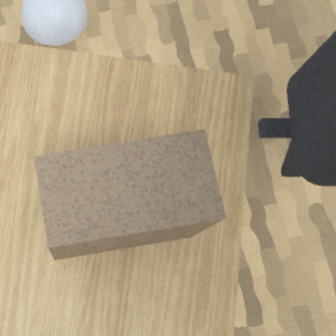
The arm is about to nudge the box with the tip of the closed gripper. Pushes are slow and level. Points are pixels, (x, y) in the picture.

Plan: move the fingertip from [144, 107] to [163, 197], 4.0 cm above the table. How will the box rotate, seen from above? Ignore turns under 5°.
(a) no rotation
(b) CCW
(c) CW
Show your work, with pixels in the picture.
In the picture, it goes mostly down.
The center of mass is at [121, 201].
The push's line passes right of the center of mass.
Pushing down, right of the center of mass, turns it clockwise.
Answer: c
